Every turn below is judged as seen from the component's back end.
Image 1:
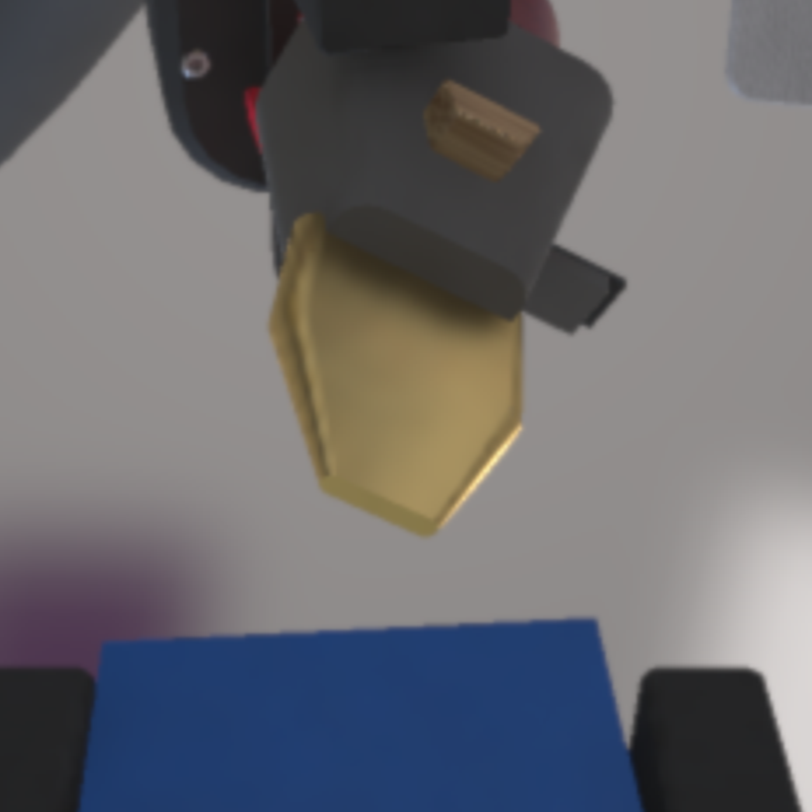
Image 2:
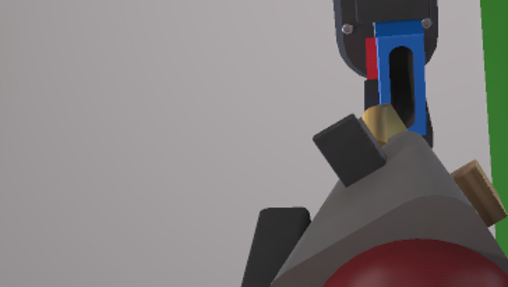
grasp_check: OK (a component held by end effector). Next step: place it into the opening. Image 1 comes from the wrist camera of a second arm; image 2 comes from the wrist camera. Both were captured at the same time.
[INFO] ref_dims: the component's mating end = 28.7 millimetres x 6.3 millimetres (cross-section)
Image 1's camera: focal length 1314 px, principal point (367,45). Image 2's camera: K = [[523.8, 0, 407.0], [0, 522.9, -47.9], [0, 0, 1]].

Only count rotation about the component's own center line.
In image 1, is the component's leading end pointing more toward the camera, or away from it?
toward
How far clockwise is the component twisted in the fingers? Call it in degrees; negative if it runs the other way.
-28
